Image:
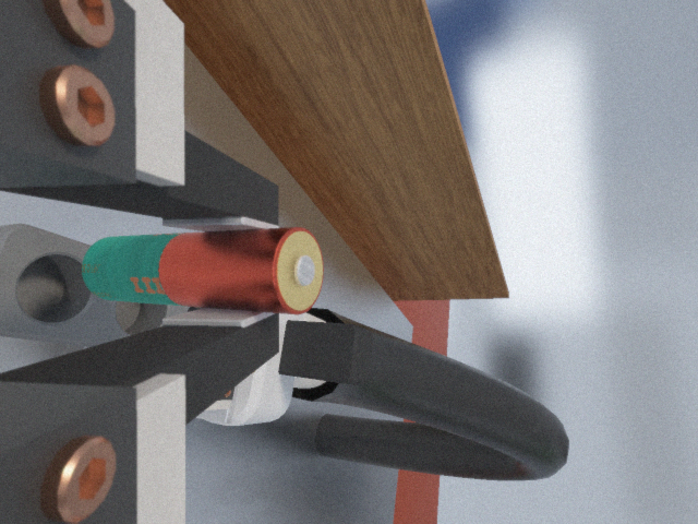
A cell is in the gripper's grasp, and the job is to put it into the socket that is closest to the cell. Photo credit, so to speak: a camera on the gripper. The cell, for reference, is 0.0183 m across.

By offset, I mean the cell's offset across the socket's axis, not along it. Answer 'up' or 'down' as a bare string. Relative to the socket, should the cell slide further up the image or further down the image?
down

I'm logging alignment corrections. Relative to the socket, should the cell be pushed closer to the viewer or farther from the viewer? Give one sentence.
It should be pushed closer to the viewer.

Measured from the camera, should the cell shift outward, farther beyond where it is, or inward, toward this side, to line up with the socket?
Inward

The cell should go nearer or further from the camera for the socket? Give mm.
Nearer, 3.7 mm.
